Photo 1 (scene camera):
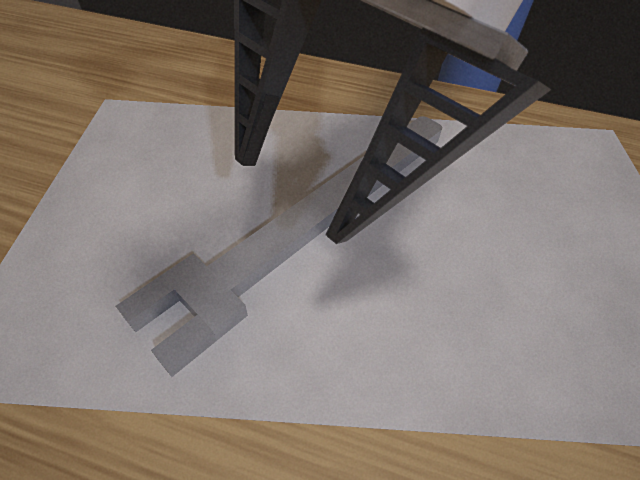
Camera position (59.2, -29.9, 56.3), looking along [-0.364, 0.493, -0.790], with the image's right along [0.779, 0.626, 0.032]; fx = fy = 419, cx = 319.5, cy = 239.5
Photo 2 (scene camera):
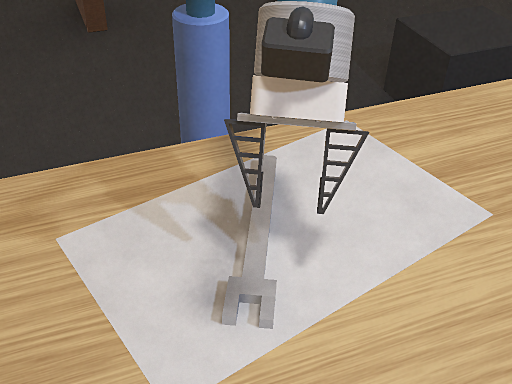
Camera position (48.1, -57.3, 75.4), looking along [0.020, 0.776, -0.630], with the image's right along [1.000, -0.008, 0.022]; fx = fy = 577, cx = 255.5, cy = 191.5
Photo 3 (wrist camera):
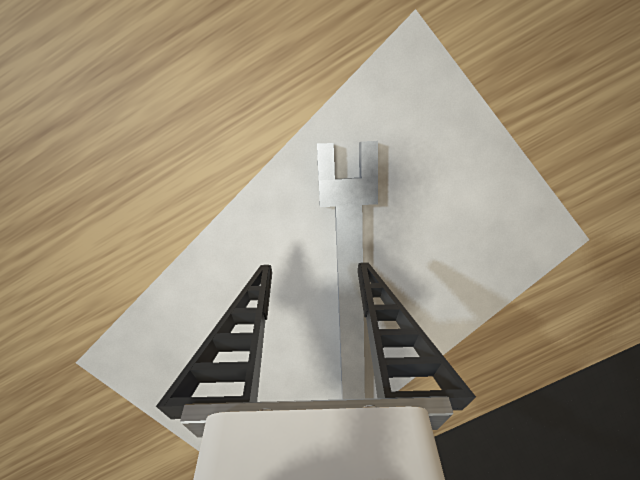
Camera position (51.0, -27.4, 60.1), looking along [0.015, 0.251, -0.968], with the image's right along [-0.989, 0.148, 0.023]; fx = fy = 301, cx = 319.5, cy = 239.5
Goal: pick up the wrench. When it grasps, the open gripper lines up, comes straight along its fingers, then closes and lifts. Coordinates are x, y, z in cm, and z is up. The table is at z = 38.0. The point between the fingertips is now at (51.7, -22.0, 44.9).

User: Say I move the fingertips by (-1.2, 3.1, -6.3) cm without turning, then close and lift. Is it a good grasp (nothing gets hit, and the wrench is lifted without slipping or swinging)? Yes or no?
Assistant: Yes
